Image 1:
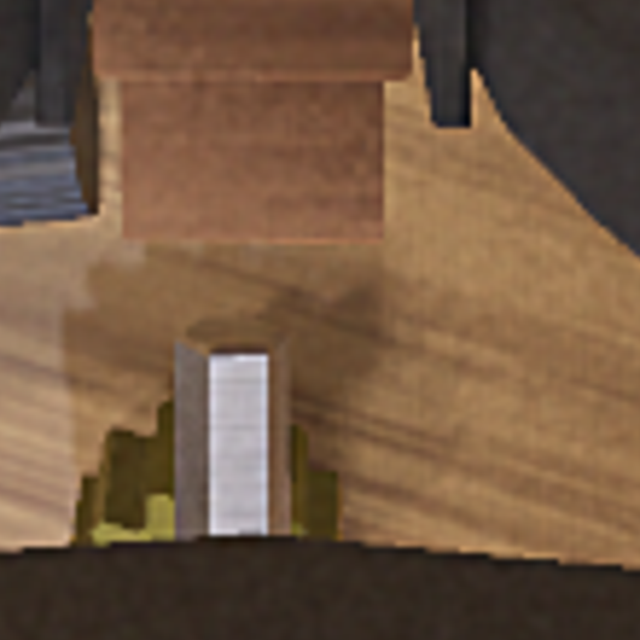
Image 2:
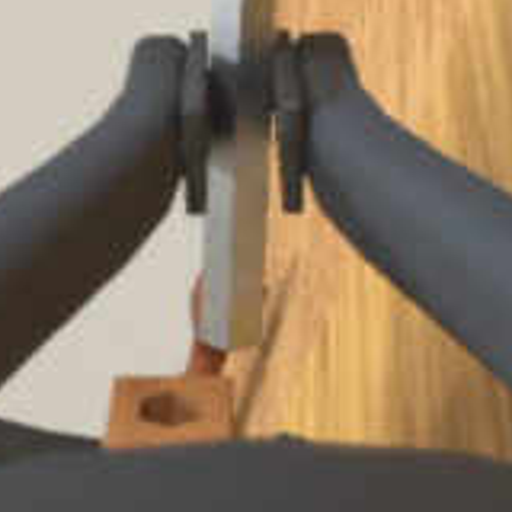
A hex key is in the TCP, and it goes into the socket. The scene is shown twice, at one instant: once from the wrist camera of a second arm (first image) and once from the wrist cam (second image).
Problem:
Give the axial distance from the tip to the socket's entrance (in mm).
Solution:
9.8

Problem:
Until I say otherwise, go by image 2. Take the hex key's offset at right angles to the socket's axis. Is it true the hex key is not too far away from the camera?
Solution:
Yes

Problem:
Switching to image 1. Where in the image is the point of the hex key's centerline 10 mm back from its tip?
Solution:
(232, 477)

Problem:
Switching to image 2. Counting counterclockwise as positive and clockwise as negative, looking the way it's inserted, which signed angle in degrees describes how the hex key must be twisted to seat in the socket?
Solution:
8.1°

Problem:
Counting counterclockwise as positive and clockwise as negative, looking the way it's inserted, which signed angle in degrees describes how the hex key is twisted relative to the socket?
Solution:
-8.1°

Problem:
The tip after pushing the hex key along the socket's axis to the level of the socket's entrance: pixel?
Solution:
(231, 415)

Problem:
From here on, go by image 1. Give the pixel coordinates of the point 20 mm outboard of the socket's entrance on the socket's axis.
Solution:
(254, 524)

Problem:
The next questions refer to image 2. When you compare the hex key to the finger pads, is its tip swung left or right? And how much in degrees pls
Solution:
3.7° left

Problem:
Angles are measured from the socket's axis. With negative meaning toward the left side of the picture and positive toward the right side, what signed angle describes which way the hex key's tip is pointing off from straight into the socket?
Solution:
-2.7°

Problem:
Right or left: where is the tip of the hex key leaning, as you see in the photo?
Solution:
left

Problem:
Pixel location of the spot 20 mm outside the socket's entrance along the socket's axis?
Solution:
(167, 249)

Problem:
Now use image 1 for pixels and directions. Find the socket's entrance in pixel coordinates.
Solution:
(252, 212)

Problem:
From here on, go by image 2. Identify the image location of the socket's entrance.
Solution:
(170, 408)

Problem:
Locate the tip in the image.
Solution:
(231, 338)

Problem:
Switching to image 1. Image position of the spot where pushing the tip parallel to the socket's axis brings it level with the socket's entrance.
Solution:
(230, 184)

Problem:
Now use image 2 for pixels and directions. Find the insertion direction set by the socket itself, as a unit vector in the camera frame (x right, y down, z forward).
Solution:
[0.02, 0.97, 0.24]

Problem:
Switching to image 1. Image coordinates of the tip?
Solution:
(231, 331)

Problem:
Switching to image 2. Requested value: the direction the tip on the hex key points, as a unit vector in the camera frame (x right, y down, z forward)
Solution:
[-0.03, 0.97, 0.25]
